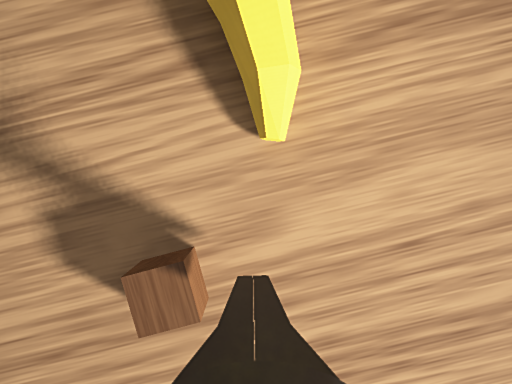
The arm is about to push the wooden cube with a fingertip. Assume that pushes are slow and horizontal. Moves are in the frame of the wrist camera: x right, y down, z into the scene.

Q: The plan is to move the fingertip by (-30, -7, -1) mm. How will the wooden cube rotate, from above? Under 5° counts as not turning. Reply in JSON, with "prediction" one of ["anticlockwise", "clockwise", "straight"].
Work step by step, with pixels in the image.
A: The push goes from (253, 278) to (184, 264).
In the image, it goes mostly left.
The center of mass is at (168, 288). Projected to the push's height, it's at (166, 292).
The push's line passes above the center of mass.
Pushing left, above the center of mass, turns it counterclockwise.
Answer: {"prediction": "anticlockwise"}

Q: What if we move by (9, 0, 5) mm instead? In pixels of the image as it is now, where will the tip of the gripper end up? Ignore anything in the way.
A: (273, 276)

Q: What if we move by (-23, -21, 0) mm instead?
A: (201, 231)
